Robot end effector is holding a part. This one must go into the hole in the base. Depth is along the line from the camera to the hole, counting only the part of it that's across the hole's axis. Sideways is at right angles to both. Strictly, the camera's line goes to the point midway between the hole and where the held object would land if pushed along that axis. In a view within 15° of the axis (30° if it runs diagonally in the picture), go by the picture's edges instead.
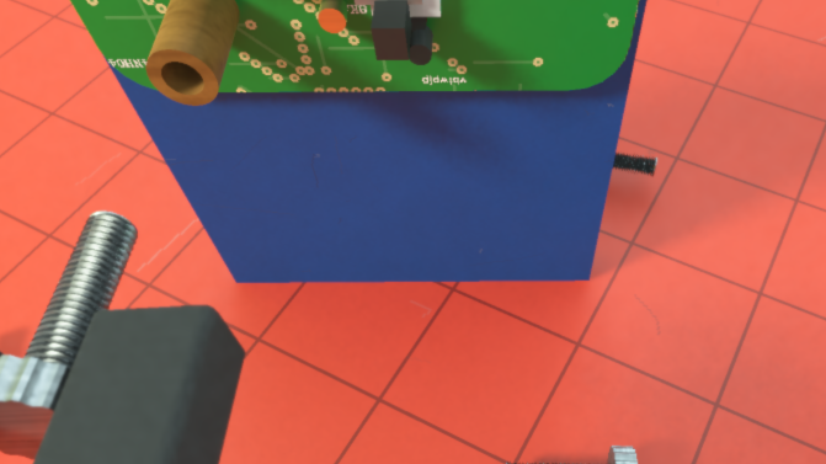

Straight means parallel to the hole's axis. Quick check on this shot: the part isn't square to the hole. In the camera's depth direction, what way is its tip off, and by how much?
Away from the camera, 4°

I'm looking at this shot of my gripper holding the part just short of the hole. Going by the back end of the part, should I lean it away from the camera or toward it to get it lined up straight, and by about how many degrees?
Away from the camera, 4°

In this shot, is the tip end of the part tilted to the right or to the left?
It's tilted to the right.

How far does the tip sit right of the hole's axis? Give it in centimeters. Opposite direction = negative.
-0.17

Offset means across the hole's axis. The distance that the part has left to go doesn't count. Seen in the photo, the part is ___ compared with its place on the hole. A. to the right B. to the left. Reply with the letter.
B

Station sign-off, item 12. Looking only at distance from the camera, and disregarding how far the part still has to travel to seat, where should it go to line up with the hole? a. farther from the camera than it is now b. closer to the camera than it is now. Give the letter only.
a

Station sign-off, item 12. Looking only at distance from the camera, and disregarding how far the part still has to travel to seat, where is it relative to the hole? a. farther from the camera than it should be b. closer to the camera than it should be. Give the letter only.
b
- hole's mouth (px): (182, 78)
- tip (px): (113, 226)
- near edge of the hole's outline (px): (187, 64)
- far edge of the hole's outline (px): (177, 92)
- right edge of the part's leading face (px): (138, 235)
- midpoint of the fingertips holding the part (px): (53, 338)
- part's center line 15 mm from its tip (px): (63, 343)
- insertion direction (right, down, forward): [-0.01, -0.87, 0.50]
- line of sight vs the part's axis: 52°
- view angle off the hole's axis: 44°
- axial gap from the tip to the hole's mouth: 2.70 cm
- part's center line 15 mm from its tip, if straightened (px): (69, 349)
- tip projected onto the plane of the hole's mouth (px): (173, 59)
